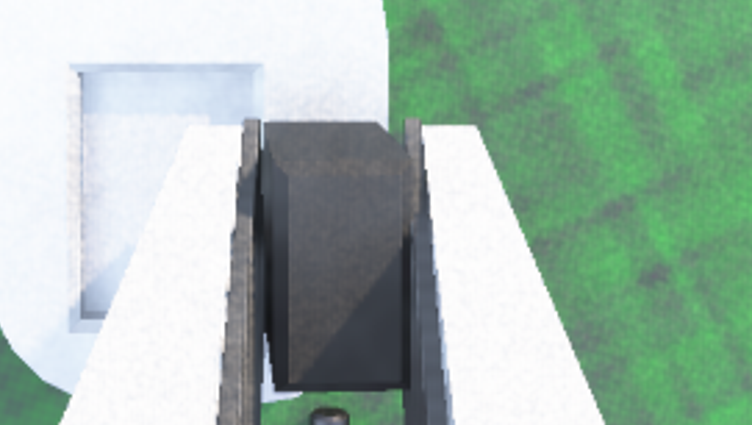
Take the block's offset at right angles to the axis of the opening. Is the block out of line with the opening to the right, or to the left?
right
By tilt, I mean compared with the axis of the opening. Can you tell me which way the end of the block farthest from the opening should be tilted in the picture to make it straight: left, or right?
Left
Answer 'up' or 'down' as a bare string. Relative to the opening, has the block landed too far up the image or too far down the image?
down
